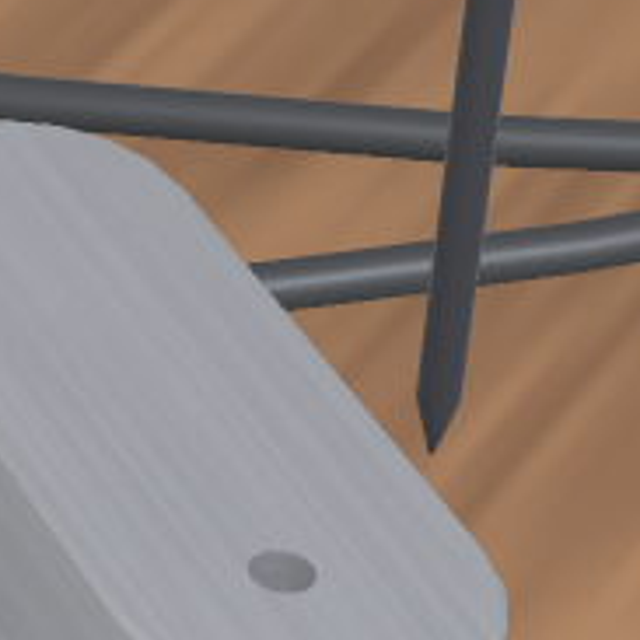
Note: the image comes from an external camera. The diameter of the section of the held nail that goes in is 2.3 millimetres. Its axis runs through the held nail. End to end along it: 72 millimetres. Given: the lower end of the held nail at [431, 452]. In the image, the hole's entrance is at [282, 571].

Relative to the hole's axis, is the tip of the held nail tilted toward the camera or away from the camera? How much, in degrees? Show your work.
If it were straight, the held nail would be seen about 55° from end-on
It's seen about 55° from end-on
Its tail end leans 55 - 55 = 0°
Final answer: 0°
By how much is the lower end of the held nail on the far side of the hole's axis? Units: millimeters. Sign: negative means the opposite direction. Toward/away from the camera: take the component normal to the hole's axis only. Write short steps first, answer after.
Tip at [431, 452], hole at [282, 571]
Gap along the axis ≈ 6.3 mm
Pushed straight in, it lands at [408, 548]
Its miss has a component of 47.3 px away from the camera
Scale that way ≈ 11.45 px/mm
Offset = 47.3 / 11.45 = 4.1 mm
Final answer: 4.1
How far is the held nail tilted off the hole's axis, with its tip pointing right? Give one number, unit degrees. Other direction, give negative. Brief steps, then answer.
Tip at [431, 452]
20 mm back along its center line: [474, 118]
If it were straight, that would be at [509, 123]
The difference has a component of 34.6 px left
At about 21.07 px/mm, that's 34.6 / 21.07 = 1.6 mm
Its tail end leans asin(1.6 / 20) = 5° that way, so its tip points right
Final answer: 5
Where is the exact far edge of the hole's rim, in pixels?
[287, 551]
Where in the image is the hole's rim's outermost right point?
[316, 578]
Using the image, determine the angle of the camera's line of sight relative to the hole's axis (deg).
53
